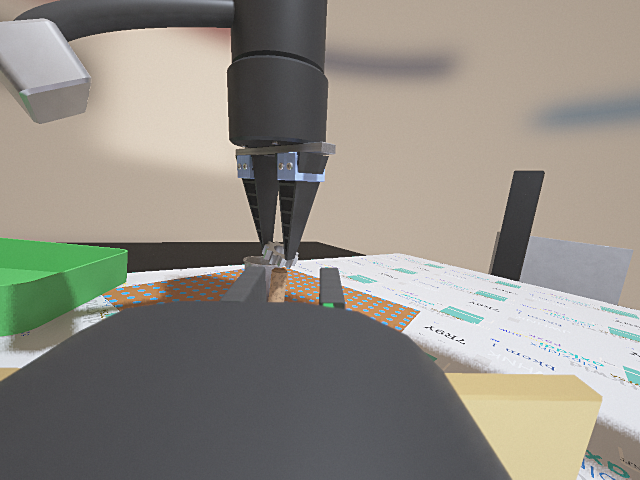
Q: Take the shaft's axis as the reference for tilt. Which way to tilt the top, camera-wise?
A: Away from the camera.
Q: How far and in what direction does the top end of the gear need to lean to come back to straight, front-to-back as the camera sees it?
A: 15° away from the camera
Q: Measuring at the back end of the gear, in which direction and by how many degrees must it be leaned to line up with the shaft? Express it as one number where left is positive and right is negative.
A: +14°
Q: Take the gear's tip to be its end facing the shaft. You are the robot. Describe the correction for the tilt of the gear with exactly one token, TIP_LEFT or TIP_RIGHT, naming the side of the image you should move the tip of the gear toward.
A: TIP_RIGHT
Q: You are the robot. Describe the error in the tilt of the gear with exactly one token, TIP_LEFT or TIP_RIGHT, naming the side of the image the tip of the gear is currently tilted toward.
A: TIP_LEFT
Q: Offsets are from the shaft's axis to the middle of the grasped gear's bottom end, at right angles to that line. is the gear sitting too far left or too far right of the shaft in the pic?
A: too far left
